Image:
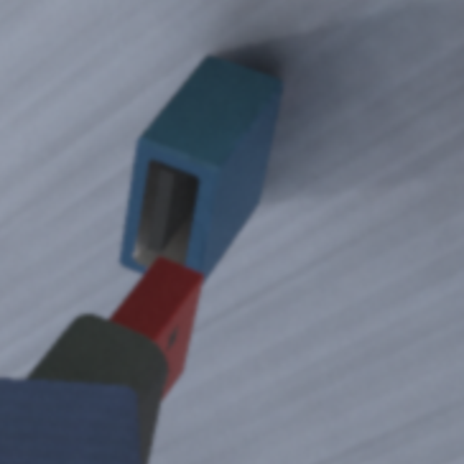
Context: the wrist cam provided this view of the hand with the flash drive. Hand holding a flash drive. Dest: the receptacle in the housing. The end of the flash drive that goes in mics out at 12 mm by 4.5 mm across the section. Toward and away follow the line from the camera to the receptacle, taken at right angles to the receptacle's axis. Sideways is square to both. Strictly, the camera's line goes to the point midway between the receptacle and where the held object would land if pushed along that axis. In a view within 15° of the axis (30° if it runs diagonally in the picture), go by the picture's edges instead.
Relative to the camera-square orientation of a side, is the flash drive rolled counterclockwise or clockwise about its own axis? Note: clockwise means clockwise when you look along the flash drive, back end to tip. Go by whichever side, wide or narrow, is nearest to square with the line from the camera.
counterclockwise
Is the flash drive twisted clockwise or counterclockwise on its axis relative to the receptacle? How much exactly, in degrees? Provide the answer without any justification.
1° clockwise
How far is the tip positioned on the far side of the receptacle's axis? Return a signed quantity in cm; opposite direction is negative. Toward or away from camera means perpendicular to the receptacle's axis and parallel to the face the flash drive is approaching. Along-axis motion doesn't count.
+0.17
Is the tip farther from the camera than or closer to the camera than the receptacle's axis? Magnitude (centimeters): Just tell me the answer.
0.17 cm farther
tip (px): (171, 313)
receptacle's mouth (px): (166, 220)
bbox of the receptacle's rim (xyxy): [133, 157, 200, 281]
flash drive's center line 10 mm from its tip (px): (122, 379)
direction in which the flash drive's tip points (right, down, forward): [0.52, -0.50, 0.70]
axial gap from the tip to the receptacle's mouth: 0.76 cm
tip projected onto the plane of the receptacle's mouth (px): (205, 265)
